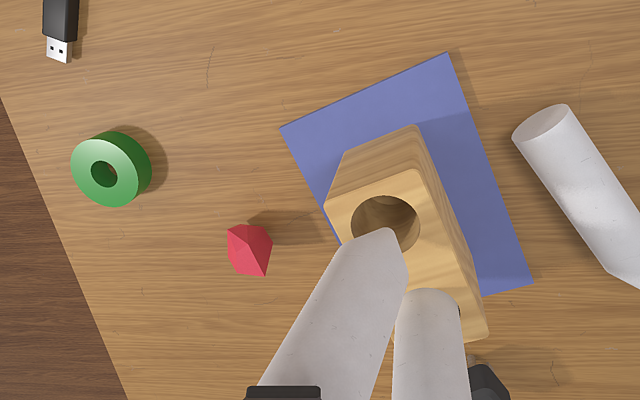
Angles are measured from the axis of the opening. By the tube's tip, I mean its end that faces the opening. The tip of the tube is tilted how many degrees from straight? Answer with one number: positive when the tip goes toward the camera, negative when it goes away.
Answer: +4°
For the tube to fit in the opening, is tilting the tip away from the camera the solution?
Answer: Yes
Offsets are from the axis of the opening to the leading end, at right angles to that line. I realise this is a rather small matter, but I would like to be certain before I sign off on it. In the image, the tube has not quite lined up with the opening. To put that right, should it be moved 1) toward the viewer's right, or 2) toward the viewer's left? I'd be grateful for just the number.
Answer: 2
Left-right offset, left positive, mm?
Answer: -1 mm
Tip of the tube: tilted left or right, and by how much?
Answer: Right by 11°
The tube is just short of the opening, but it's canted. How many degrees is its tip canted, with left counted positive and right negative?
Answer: -11°
